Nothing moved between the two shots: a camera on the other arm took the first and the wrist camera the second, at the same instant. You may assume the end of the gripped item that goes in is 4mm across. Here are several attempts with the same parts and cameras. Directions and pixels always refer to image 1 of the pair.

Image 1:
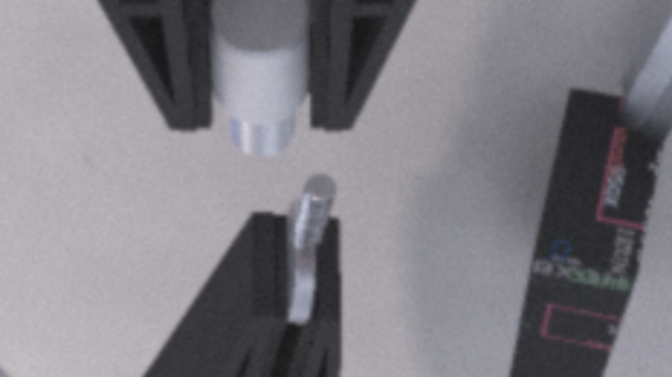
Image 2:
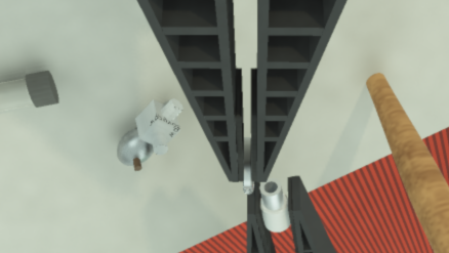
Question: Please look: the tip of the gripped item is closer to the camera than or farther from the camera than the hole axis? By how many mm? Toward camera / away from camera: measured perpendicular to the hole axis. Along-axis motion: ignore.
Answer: Closer, 4.6 mm
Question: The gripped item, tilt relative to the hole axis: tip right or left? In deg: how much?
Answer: Right, 8 deg
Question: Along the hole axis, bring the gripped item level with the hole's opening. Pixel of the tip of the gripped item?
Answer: (322, 161)

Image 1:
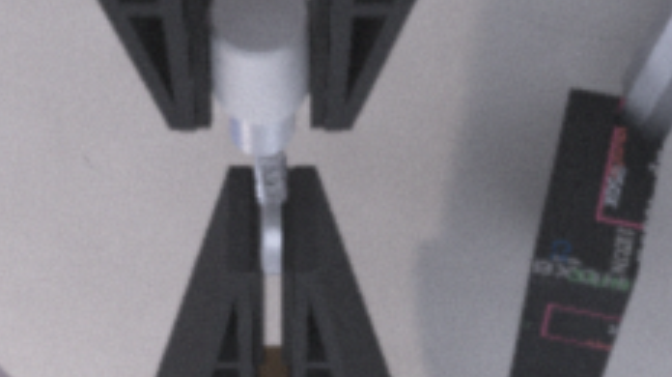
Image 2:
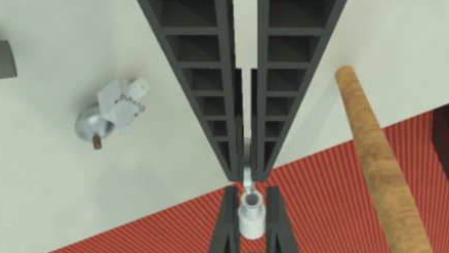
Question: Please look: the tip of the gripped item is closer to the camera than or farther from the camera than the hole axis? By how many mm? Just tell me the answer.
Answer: Farther, 0.5 mm
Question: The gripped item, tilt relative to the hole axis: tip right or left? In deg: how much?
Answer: 0 deg
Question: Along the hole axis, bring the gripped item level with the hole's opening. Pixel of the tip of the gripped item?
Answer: (269, 122)

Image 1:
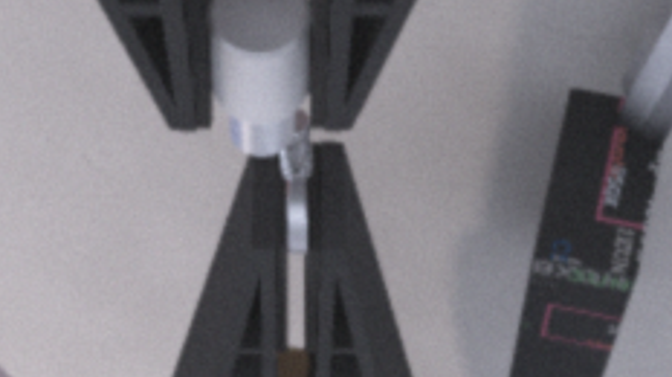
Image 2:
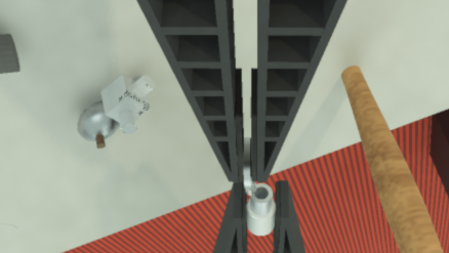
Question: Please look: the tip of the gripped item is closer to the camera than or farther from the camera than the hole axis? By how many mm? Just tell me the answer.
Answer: Farther, 0.9 mm
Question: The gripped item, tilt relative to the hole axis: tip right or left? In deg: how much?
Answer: Left, 2 deg
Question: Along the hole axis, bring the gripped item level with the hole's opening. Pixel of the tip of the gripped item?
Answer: (293, 119)
